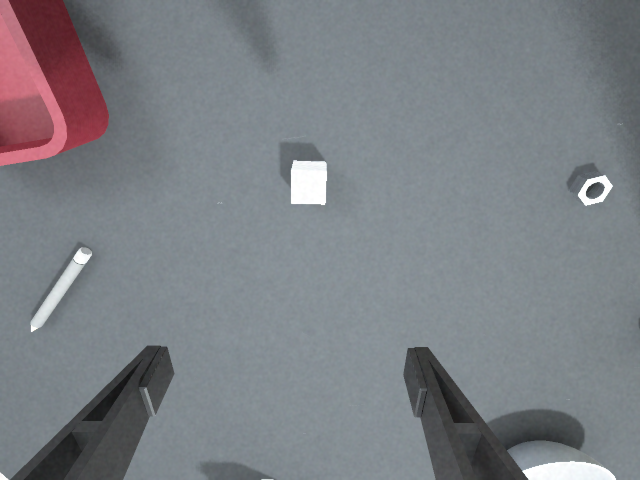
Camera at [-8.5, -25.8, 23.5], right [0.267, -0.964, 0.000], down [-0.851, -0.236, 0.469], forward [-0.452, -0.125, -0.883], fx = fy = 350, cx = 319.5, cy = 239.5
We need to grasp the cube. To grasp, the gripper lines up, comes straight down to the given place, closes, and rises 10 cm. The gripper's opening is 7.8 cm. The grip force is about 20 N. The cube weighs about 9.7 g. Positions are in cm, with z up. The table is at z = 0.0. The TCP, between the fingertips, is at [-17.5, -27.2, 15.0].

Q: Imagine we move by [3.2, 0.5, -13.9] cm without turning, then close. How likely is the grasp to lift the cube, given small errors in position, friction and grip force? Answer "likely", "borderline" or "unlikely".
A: borderline

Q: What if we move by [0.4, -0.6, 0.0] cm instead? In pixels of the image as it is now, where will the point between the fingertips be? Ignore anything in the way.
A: [309, 355]

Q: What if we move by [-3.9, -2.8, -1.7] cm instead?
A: [334, 404]

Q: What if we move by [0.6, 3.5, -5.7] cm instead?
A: [226, 239]

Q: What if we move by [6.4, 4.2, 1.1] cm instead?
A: [156, 147]

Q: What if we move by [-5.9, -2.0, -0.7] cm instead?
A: [302, 452]

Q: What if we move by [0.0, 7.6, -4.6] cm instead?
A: [122, 242]

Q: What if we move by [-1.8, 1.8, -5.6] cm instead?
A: [253, 291]

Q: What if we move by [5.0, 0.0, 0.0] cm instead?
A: [330, 230]
